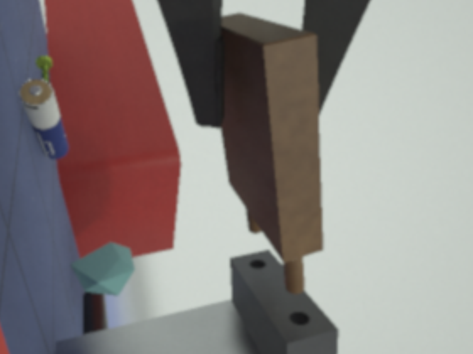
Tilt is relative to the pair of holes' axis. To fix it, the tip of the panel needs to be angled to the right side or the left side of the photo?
It needs to be angled to the left side.
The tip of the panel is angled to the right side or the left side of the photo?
It is angled to the right side.
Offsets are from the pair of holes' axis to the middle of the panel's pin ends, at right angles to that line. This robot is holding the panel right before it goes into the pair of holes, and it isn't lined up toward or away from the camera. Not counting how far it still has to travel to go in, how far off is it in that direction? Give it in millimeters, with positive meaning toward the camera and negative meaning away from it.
-2.0 mm
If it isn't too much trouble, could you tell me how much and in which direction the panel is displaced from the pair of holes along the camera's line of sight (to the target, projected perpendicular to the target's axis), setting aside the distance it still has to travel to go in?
2.0 mm away from the camera
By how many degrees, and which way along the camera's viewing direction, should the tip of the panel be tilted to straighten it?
9.4° toward the camera
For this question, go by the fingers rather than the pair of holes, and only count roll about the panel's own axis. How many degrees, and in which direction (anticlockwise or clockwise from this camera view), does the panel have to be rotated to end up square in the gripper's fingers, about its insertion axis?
27.4°, clockwise
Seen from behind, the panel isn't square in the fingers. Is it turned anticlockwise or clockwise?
anticlockwise
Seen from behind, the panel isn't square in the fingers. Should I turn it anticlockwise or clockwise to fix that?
clockwise
